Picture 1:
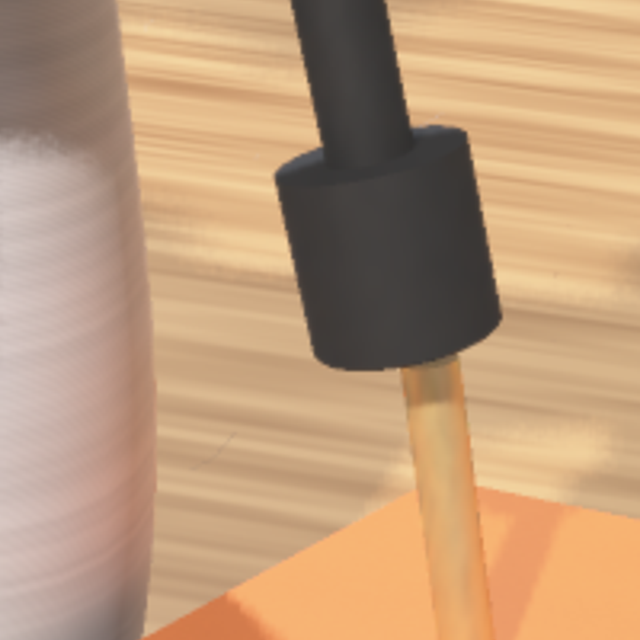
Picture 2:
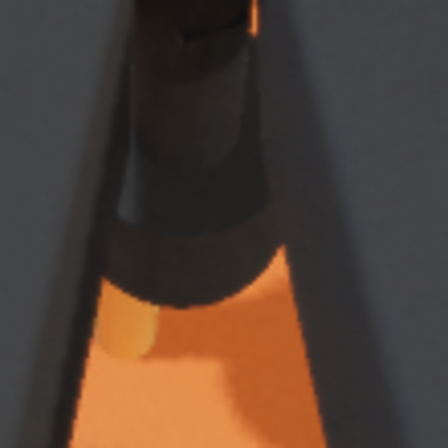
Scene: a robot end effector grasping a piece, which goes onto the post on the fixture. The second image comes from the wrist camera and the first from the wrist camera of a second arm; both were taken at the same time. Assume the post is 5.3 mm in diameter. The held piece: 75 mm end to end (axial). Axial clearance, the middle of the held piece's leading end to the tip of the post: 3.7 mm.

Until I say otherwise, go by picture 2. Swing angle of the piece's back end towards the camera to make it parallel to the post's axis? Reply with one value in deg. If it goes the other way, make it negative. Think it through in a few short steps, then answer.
Leading end at x=180, y=201
30 mm back along its center line: x=190, y=40
If it were straight, that would be at x=201, y=13
The difference has a component of 27.2 px towards the camera
At about 14.01 px/mm, that's 27.2 / 14.01 = 1.9 mm
Its back end leans asin(1.9 / 30) = 4° that way, so its leading end points away from the camera
So: -4
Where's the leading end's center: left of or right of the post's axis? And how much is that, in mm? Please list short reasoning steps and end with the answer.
Leading end at x=180, y=201, post at x=137, y=180
Gap along the axis ≈ 3.7 mm
Pushed straight on, it lands at x=177, y=221
Its miss has a component of 44.2 px right
Scale that way ≈ 13.17 px/mm
Offset = 44.2 / 13.17 = 3.4 mm
So: 3.4 mm right
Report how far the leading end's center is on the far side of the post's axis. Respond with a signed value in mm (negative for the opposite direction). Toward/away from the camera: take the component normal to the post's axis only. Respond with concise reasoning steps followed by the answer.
Picture 2: leading end at x=180, y=201, post at x=137, y=180
Picture 1: leading end at x=407, y=336, post at x=429, y=358
Let g be the gap along the axis, d the offset away from picture 2's camera, and s the offset to the right in picture 2
s ≈ 3.4 mm
In picture 2 it looks -1.3 mm out along the axis: 0.4 g + 0.92 d - 0.02 s = -1.3
In picture 1 it looks 2.1 mm out along the axis: 0.95 g + 0.11 d - 0.3 s = 2.1
Solving: g = 3.6 mm, d = -2.9 mm
So: -2.9
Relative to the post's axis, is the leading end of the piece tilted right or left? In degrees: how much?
1 degree right
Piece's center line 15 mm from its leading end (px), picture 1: x=372, y=168
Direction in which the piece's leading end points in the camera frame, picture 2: [0.00, 0.54, 0.84]
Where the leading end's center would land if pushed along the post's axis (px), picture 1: x=412, y=376
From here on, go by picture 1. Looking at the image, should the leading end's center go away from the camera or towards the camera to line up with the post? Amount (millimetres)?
4.2 mm away
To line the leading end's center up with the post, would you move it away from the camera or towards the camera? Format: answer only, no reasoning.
Away
